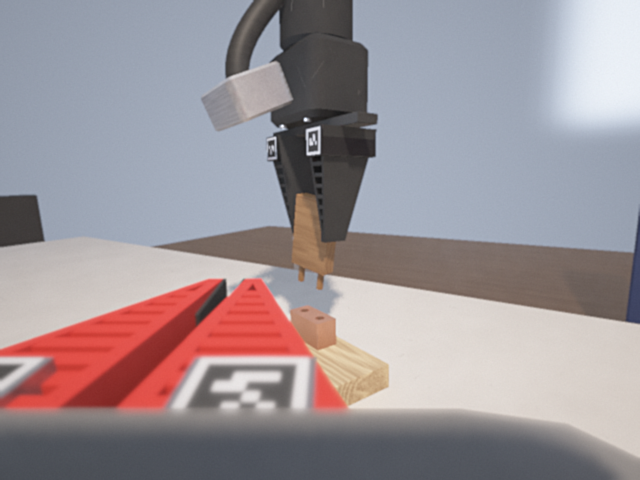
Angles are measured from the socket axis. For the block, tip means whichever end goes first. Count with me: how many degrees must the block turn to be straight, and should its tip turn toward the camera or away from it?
8.8 degrees, toward the camera.

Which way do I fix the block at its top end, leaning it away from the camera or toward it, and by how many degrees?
Away from the camera, 8.8°

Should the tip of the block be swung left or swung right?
It should be swung right.

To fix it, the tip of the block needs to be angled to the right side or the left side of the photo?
It needs to be angled to the right side.

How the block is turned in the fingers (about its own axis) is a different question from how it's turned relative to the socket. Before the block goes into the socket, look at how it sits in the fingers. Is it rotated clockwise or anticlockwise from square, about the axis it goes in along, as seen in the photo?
It's rotated anticlockwise from square.

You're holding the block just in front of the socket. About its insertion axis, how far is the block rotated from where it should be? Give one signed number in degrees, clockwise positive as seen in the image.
-15.5°

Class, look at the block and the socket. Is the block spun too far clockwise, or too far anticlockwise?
anticlockwise

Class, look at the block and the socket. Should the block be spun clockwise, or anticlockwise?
clockwise

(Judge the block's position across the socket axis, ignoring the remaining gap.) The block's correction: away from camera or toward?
Toward the camera.

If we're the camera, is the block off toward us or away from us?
away from us
